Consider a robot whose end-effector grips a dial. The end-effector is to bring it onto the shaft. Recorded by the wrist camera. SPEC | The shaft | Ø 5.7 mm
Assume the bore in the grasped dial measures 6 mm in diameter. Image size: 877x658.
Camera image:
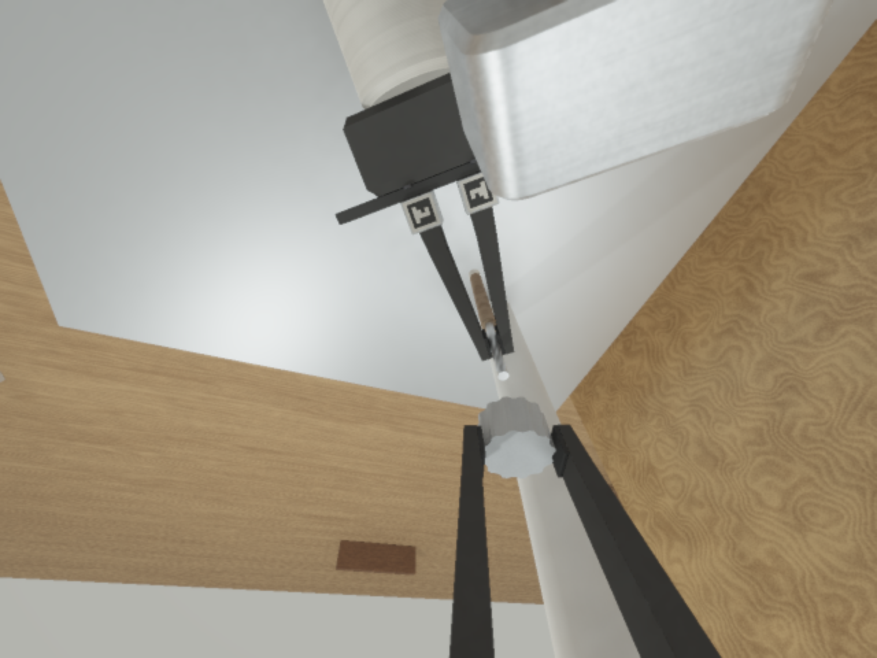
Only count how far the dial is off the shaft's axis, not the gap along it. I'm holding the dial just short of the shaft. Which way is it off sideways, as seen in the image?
Left.
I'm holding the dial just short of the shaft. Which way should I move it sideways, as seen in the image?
Right.
